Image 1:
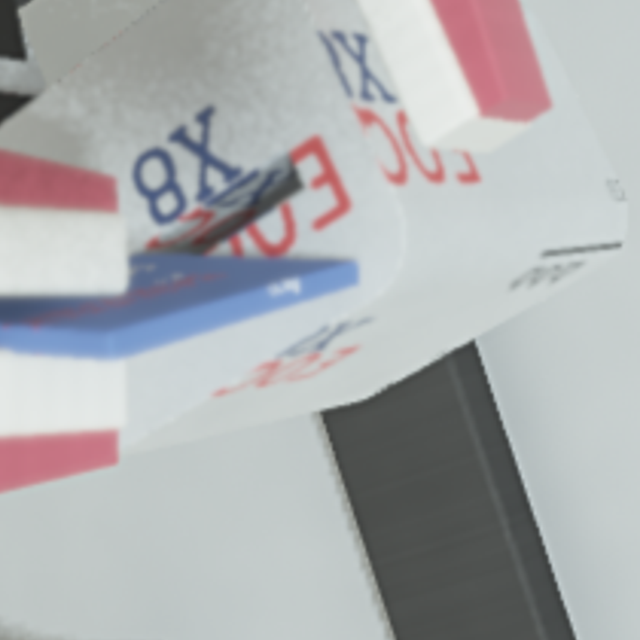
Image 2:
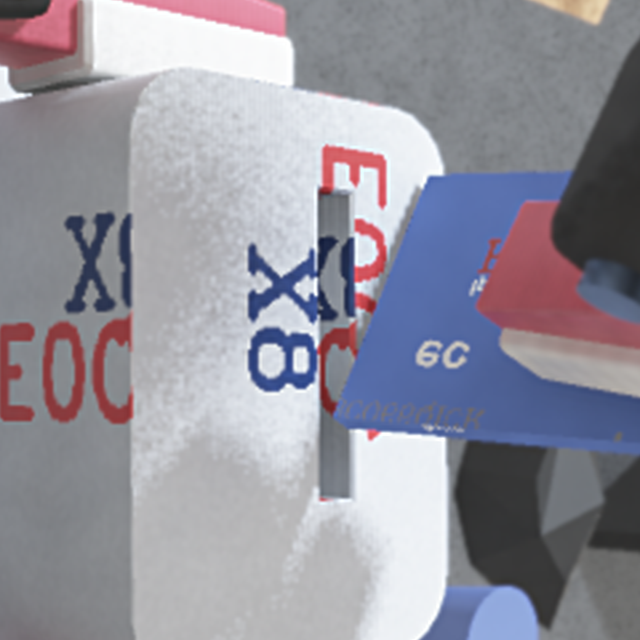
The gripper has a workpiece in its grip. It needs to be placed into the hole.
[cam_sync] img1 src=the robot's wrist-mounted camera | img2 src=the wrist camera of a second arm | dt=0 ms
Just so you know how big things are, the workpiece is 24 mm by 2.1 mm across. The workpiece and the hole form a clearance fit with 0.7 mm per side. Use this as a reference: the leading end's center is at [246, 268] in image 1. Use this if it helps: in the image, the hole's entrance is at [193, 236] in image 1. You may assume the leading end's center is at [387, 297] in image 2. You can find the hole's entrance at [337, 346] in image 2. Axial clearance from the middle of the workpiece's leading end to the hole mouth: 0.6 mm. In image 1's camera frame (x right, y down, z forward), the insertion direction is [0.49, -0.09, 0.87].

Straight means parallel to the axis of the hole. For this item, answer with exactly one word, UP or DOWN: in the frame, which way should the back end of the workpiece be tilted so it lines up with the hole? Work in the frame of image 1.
UP

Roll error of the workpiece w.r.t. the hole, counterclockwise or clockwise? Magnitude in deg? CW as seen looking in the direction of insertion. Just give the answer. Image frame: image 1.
clockwise, 29 deg

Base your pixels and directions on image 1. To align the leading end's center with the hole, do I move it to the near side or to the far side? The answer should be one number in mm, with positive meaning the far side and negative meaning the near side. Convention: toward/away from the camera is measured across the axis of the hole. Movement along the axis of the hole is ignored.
6.0

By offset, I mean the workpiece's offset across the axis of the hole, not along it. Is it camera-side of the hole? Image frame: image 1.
Yes.

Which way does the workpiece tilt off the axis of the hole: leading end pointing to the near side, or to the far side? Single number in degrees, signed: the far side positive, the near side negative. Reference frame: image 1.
-1
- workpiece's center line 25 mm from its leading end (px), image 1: [50, 320]
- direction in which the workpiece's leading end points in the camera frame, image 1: [0.49, -0.19, 0.85]
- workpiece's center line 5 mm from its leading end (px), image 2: [434, 299]
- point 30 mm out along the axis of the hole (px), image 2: [636, 340]
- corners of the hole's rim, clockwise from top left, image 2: [320, 190], [351, 194], [353, 498], [322, 501]
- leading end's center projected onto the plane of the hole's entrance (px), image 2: [382, 298]
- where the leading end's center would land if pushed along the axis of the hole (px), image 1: [250, 267]
